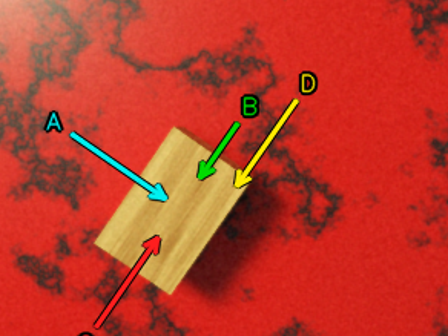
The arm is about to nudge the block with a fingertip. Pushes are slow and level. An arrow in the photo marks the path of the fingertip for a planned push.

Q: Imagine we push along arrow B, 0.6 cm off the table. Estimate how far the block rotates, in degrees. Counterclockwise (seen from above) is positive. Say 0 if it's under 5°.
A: 0
